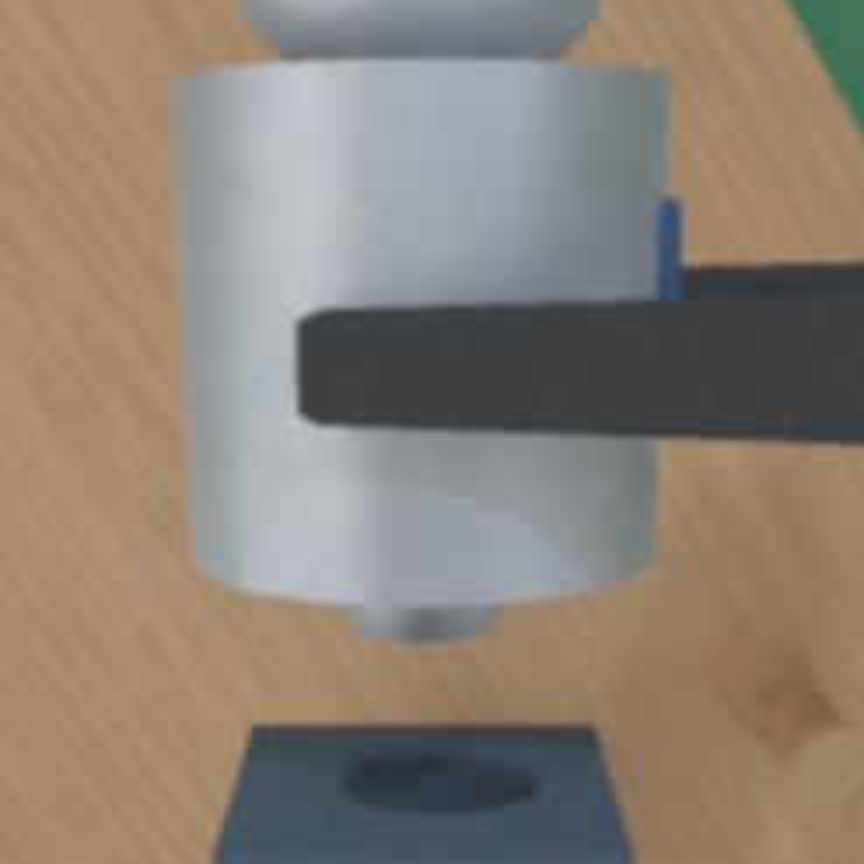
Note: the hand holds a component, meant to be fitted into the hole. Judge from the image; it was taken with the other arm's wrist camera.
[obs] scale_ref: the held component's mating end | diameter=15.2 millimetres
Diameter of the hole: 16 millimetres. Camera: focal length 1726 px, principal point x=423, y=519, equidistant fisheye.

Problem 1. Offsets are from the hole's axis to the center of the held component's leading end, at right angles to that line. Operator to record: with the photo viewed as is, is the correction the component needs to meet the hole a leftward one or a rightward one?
Rightward

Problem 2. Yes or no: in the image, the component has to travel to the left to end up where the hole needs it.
No

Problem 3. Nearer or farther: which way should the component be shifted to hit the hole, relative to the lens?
Nearer
